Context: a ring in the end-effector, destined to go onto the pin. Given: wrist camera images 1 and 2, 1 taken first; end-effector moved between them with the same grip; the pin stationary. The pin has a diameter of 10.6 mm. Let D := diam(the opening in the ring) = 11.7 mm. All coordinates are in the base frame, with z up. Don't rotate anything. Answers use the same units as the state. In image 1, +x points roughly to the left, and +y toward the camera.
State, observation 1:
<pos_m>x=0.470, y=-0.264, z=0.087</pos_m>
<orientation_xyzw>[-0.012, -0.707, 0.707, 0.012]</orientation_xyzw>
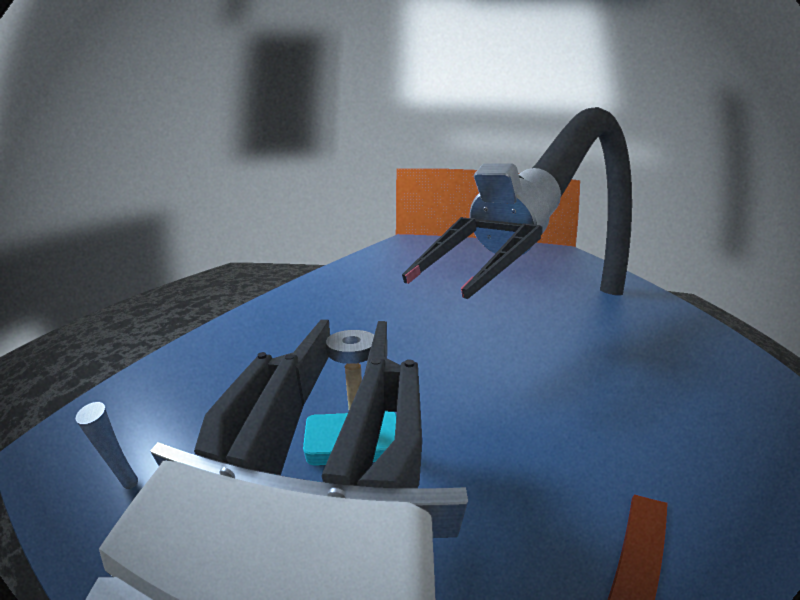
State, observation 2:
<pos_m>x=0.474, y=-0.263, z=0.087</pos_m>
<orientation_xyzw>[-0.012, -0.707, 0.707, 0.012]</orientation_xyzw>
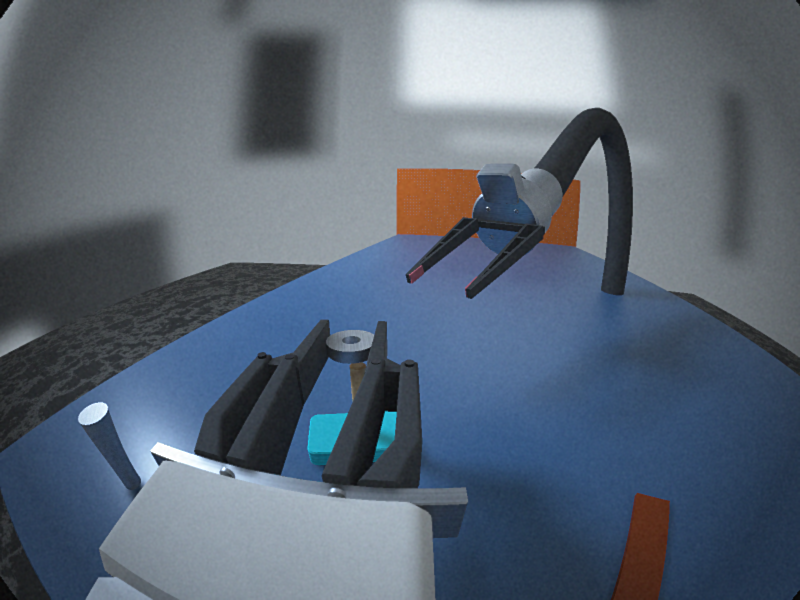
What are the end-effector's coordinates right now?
x=0.474, y=-0.263, z=0.087
